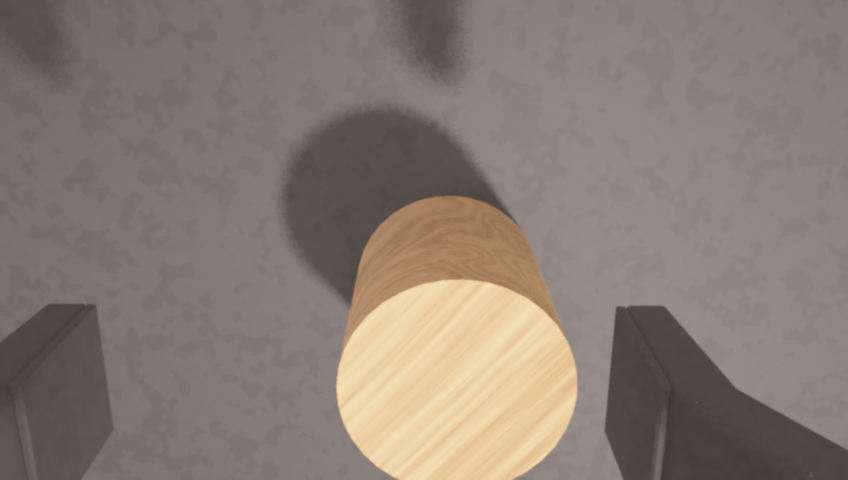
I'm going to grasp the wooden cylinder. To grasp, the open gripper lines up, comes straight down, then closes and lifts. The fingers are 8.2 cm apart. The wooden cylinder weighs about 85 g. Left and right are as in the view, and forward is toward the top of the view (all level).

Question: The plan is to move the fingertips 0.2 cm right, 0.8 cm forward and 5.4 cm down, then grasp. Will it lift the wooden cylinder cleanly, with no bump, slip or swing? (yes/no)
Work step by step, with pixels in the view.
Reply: Open fingertips: [199, 221] and [566, 223]
Their height above the table: 5.0 cm
Way in: clear.
The fingers overlap it by 1.3 cm from their tips.
They only catch its edge, so the first finger pushes it aside.
Answer: no
